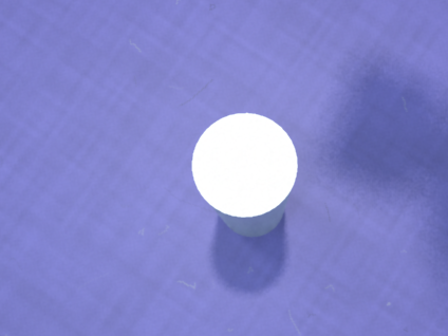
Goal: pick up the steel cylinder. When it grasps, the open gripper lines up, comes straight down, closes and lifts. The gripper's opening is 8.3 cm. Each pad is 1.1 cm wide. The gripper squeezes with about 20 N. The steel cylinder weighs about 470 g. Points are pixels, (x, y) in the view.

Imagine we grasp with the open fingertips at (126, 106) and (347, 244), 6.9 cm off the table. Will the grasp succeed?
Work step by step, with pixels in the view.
Way in: clear.
The fingers overlap it by 3.7 cm from their tips.
Width at the pads: 2.8 cm
Once gripped, the pads press on it head-on.
Weight: about 470 g
Center of mass: (249, 189), 0.0 cm horizontally from the middle of where it's gripped
The pads can hold that.
Answer: Yes.
